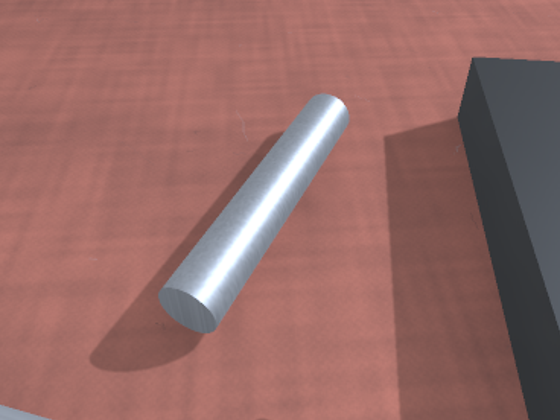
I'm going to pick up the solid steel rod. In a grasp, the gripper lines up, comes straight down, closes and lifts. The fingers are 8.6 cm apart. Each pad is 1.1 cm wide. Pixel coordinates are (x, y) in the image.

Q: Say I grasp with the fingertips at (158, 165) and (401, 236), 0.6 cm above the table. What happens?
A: It's held firmly, and lifts cleanly.
